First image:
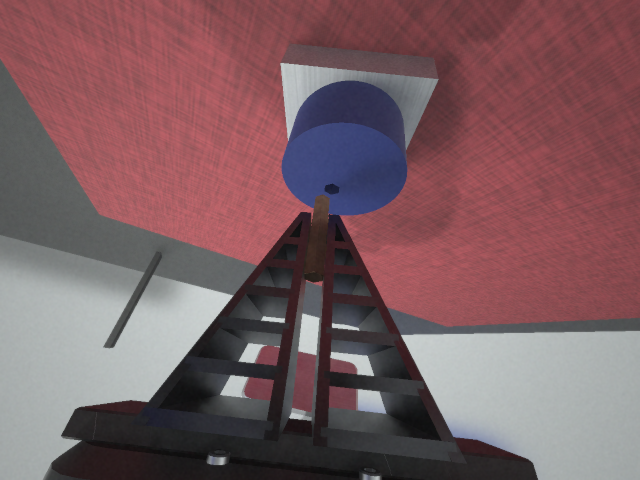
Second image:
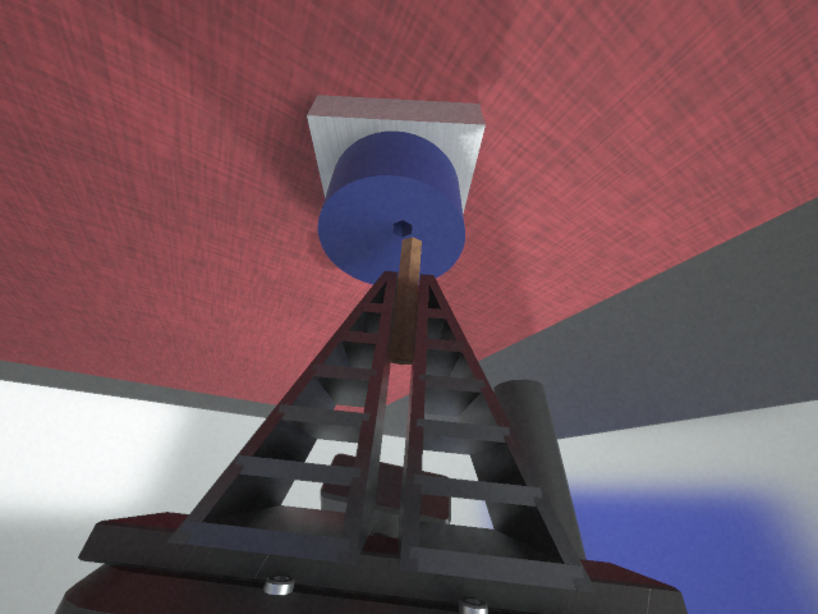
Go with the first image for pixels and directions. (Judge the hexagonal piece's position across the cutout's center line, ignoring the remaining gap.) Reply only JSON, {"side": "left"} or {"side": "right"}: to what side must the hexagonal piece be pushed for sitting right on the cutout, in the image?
{"side": "right"}
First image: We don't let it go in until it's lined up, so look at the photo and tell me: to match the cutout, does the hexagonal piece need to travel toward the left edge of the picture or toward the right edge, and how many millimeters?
Toward the right edge, 4 mm
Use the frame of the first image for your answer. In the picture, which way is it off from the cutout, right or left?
left
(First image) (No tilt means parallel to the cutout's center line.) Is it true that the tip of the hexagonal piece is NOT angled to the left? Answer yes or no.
no
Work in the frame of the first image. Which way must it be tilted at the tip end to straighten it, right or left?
right
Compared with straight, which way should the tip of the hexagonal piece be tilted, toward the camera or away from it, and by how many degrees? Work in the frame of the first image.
Toward the camera, 11.4°
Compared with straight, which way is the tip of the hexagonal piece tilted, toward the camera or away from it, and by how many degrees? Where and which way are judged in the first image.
Away from the camera, 11.4°
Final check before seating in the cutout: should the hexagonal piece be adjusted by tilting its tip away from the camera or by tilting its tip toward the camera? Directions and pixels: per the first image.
It should be adjusted by tilting its tip 11.4° toward the camera.
